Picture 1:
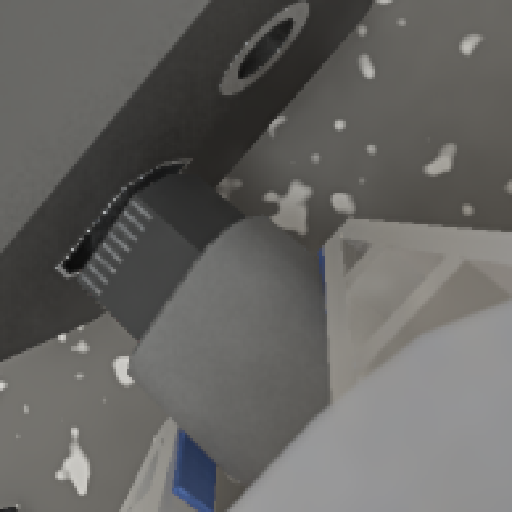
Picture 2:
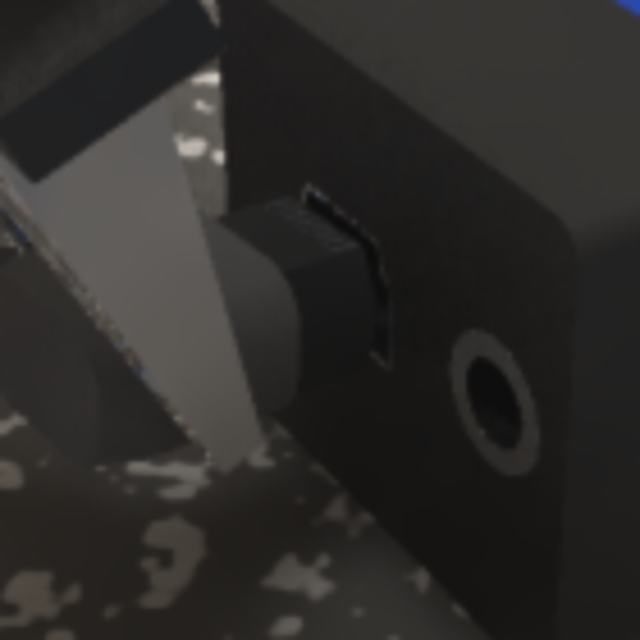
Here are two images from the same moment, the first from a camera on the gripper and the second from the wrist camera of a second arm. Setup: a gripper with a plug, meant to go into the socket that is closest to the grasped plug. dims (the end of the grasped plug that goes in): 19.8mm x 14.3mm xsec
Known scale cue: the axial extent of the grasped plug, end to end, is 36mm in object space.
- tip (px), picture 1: (131, 232)
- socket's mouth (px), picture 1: (120, 219)
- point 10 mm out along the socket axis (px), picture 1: (170, 272)
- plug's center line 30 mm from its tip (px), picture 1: (300, 386)
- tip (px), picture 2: (323, 275)
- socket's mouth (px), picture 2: (342, 270)
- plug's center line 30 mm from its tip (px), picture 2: (93, 351)
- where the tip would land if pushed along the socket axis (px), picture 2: (342, 269)
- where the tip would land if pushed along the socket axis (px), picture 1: (119, 219)

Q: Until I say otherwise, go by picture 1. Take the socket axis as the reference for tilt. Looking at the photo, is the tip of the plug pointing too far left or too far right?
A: It's pointing too far left.

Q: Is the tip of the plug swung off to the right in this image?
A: No.

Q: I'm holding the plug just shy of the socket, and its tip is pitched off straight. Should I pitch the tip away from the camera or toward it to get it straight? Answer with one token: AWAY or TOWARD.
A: TOWARD

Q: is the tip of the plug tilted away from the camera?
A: yes

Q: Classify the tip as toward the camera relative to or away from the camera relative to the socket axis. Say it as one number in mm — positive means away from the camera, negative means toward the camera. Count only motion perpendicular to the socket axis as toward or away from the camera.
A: -0.2

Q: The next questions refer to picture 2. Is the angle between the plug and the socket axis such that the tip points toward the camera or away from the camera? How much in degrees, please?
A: away, 8 degrees

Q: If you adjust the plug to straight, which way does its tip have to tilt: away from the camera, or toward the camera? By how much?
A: Toward the camera, 8 degrees
